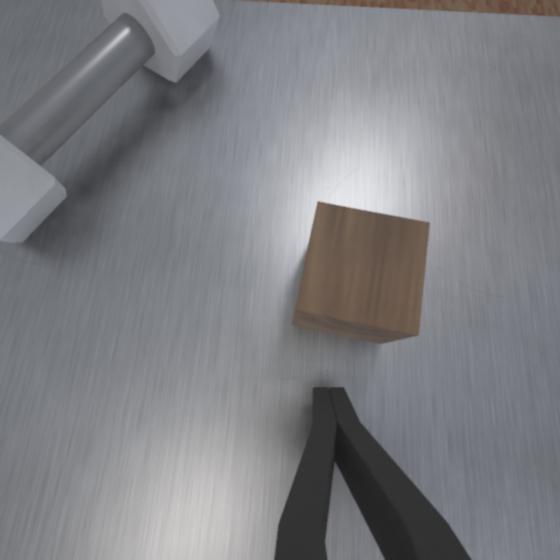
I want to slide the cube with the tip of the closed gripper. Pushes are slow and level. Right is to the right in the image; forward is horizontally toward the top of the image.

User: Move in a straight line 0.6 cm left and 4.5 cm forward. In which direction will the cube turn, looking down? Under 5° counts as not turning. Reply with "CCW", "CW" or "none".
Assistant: CW

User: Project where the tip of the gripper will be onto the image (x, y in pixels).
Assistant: [313, 313]

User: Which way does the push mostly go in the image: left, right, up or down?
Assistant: up

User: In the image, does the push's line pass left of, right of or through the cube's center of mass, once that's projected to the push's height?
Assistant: Left of it
